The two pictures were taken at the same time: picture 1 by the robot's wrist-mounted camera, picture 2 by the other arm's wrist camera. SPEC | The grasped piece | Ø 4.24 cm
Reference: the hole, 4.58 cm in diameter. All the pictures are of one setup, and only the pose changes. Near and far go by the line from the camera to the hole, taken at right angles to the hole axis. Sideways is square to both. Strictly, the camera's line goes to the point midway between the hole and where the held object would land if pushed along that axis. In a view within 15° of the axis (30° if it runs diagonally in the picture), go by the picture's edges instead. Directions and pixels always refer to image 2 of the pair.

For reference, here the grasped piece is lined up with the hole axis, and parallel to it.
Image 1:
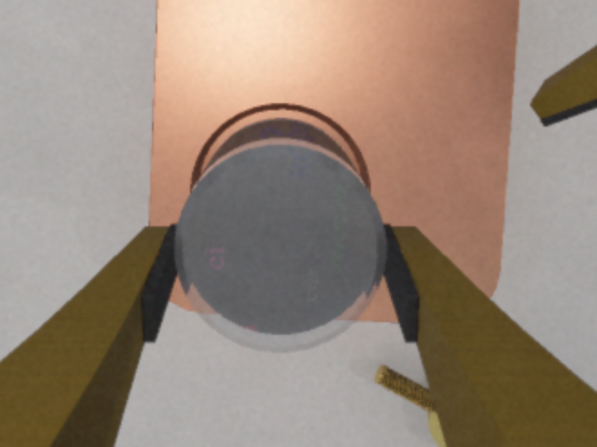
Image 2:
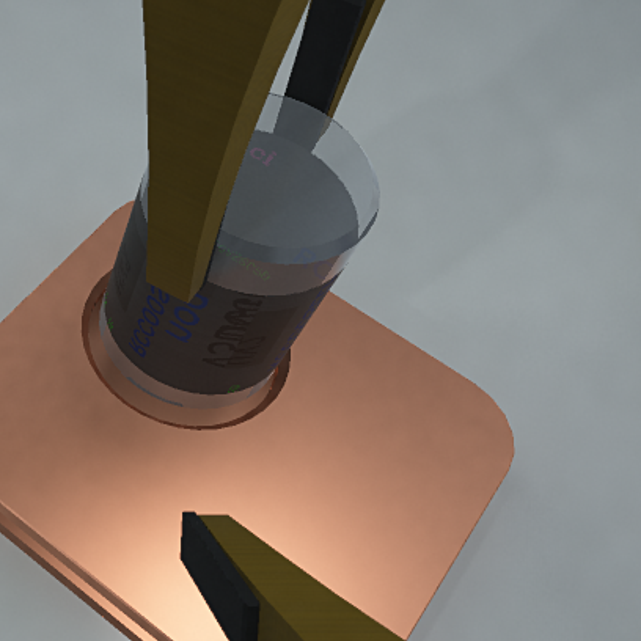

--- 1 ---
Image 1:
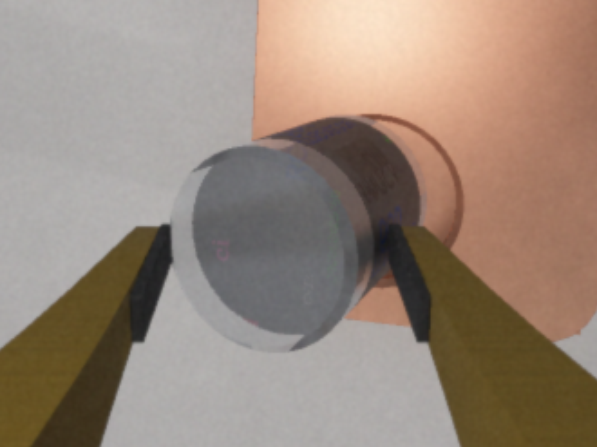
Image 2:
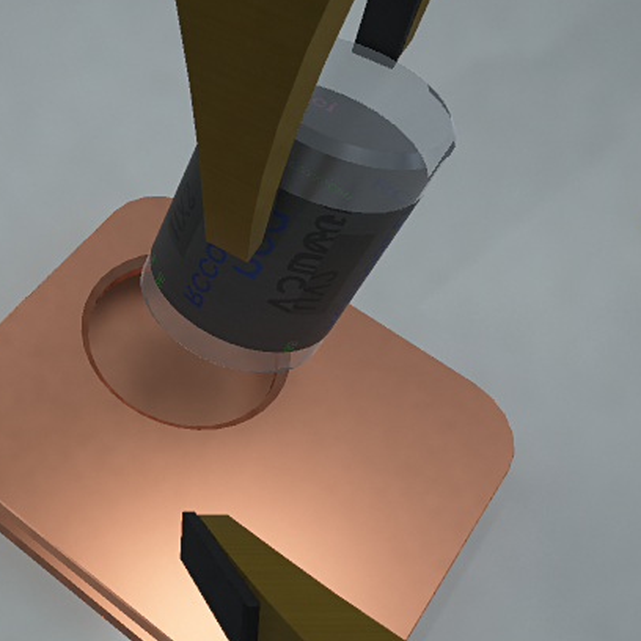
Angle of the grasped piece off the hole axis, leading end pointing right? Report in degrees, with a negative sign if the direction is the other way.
-1

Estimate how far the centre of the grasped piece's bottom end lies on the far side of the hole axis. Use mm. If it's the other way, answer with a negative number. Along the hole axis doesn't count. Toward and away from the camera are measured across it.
4.2
